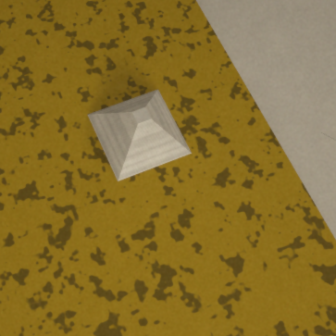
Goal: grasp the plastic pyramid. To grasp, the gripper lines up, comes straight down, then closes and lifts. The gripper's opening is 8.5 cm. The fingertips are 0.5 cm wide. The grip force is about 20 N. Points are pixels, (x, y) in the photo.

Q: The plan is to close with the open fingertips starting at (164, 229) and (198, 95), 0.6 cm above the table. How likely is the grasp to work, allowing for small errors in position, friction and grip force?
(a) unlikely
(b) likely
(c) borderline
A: a
